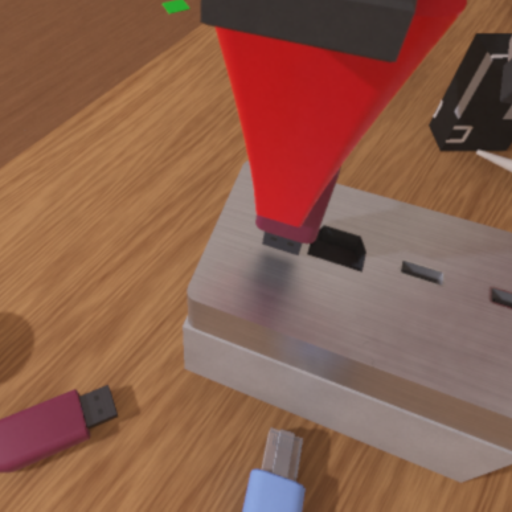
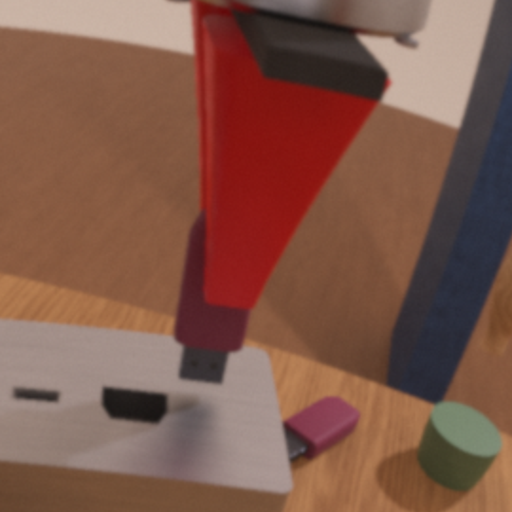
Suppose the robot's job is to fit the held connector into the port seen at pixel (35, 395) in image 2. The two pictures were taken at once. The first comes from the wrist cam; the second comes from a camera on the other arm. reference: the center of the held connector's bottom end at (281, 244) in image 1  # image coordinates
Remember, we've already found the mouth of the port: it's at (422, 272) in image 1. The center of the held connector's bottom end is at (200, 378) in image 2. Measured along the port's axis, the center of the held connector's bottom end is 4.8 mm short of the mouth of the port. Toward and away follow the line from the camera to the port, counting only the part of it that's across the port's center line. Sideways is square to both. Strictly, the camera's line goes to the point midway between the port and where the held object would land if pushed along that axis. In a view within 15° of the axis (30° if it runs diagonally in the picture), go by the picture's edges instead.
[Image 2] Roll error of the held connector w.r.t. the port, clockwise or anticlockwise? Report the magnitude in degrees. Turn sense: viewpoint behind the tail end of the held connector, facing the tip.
0°
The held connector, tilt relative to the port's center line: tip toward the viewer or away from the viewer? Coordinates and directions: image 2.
toward
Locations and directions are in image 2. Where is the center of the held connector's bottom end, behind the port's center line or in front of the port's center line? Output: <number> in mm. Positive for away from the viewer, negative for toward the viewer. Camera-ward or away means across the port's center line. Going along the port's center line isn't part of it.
12
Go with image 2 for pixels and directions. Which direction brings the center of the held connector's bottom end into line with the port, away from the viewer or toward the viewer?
toward
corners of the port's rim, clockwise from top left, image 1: (402, 260), (443, 272), (442, 285), (400, 272)
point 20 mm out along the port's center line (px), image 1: (448, 237)
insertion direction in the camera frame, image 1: [0.02, 0.63, 0.78]
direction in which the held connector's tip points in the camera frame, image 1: [0.04, 0.58, 0.81]
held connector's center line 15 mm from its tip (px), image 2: (209, 331)
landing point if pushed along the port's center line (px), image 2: (197, 391)
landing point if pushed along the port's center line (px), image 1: (279, 252)
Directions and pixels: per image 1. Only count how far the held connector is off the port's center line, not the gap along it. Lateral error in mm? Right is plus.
-41 mm
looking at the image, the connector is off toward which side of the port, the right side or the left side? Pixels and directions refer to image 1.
the left side
